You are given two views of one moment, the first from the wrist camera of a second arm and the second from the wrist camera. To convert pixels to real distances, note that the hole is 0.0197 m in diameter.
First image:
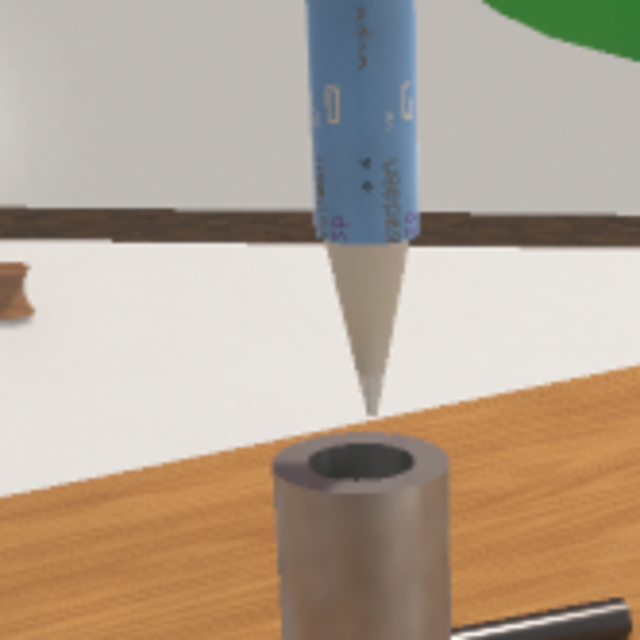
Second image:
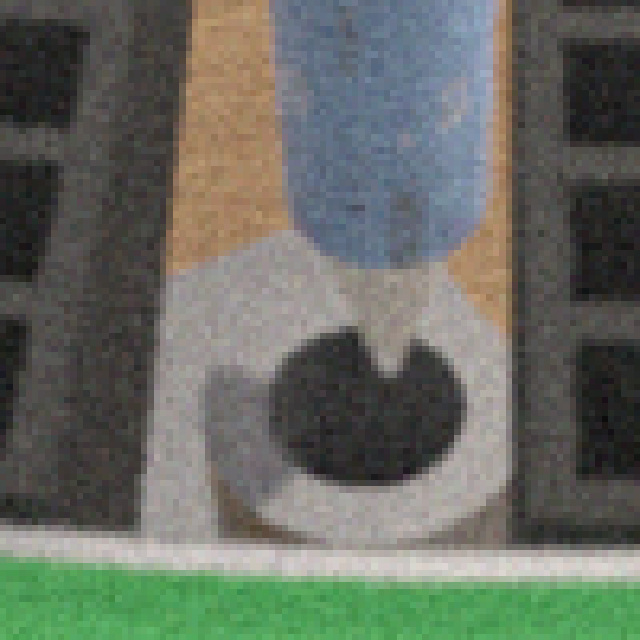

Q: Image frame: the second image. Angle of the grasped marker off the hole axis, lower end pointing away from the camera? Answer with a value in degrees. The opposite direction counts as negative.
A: 0.0
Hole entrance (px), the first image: (360, 461)
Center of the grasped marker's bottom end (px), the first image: (372, 415)
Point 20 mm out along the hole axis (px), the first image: (357, 352)
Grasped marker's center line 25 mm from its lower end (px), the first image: (368, 274)
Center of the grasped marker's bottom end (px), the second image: (389, 366)
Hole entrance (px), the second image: (365, 406)
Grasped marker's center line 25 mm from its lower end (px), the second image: (386, 231)
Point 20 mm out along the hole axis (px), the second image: (361, 306)
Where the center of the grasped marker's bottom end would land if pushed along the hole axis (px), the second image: (390, 406)
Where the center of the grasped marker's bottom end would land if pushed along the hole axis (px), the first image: (373, 459)
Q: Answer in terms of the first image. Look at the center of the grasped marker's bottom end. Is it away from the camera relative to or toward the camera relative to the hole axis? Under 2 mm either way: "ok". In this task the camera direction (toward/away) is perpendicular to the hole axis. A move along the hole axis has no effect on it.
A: ok
